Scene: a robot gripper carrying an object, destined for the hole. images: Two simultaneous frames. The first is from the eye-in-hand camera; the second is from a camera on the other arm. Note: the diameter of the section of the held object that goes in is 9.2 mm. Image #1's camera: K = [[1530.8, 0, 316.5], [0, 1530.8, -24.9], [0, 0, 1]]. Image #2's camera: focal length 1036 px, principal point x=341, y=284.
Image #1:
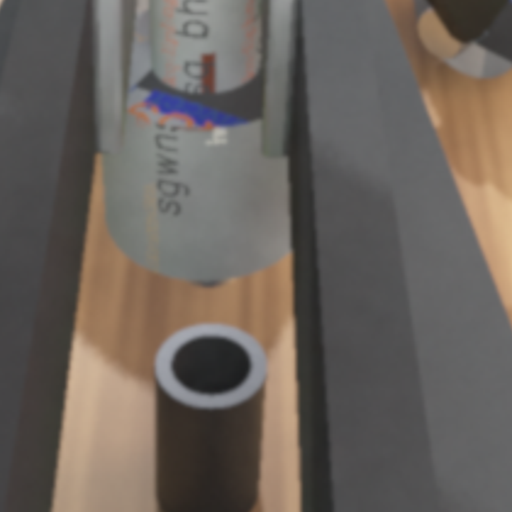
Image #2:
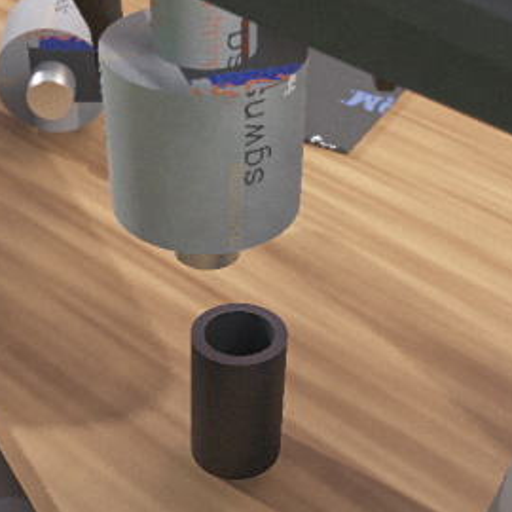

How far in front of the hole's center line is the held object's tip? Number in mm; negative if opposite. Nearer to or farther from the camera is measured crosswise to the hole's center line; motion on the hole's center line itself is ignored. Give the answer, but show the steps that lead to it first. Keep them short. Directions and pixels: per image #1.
Image #1: tip at x=209, y=260, hole at x=211, y=364
Image #2: tip at x=207, y=249, hole at x=239, y=333
Let g be the gap along the axis, d the offset away from image #1's camera, and s the offset to the right in image #1
s ≈ -0.6 mm
In image #1 it looks 11.7 mm out along the axis: 0.69 g + 0.73 d = 11.7
In image #2 it looks -4.4 mm across the axis (right is positive): -0.75 d + 0.66 s = -4.4
Solving: g = 11.3 mm, d = 5.3 mm
=> -5.3
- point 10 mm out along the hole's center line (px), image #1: x=213, y=302
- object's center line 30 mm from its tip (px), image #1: x=206, y=49
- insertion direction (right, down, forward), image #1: [-0.06, 0.84, 0.53]
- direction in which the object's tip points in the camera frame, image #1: [-0.03, 0.84, 0.54]
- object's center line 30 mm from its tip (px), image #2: x=204, y=34
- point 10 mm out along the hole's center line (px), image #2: x=241, y=273
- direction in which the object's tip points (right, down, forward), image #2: [-0.07, 0.78, 0.62]
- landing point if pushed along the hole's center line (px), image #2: x=207, y=317
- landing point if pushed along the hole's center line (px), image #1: x=207, y=331
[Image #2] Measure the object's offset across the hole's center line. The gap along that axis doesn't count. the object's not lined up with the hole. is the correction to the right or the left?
to the right
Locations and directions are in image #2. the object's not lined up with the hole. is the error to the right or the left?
to the left
